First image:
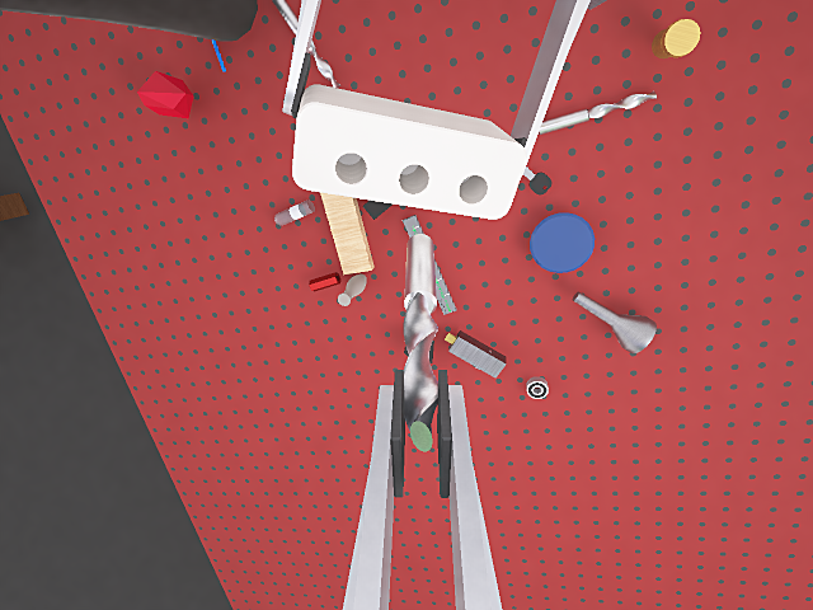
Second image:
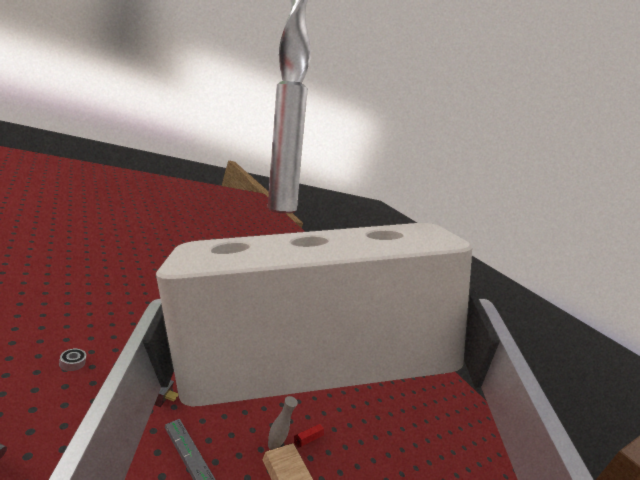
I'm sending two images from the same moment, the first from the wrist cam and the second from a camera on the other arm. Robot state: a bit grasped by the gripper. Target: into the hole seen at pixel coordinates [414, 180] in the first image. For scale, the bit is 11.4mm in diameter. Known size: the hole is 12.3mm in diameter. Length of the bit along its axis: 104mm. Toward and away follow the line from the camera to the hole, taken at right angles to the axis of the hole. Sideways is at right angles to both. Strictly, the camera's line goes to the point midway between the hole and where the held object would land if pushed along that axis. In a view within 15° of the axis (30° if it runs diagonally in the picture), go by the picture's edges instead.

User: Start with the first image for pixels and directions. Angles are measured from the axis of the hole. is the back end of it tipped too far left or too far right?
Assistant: left
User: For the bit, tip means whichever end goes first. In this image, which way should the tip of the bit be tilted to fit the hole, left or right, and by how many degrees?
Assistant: Left, 9 degrees
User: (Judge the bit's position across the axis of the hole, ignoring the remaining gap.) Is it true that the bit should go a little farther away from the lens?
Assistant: No
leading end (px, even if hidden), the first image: [420, 244]
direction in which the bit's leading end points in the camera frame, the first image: [0.02, -0.56, 0.83]
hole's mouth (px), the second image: [309, 240]
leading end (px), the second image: [282, 211]
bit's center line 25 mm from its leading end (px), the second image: [287, 145]
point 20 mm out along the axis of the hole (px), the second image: [306, 179]
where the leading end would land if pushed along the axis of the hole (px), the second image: [282, 223]
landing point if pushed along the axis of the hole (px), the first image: [418, 239]
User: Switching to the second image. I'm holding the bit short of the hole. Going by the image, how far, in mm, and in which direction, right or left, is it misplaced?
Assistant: 9.1 mm, left
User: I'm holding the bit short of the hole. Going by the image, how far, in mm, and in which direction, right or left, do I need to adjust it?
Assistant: 9.1 mm, right
